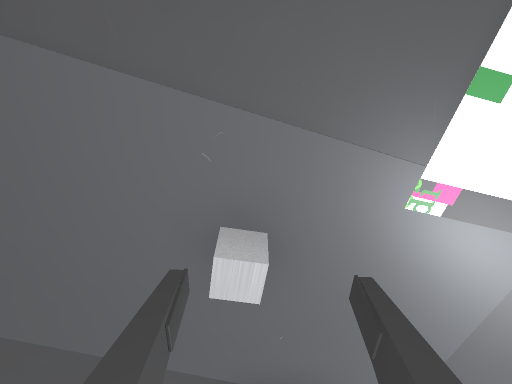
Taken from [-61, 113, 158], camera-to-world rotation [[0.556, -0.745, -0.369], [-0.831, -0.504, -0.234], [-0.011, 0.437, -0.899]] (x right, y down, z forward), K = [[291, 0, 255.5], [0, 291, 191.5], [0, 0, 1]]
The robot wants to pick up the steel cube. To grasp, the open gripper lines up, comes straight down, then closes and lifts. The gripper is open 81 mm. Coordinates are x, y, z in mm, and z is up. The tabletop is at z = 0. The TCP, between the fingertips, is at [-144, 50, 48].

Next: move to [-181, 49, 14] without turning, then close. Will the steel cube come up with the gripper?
Yes.

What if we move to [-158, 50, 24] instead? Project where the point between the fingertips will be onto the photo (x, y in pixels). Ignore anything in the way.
[255, 269]

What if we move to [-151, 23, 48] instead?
[304, 313]
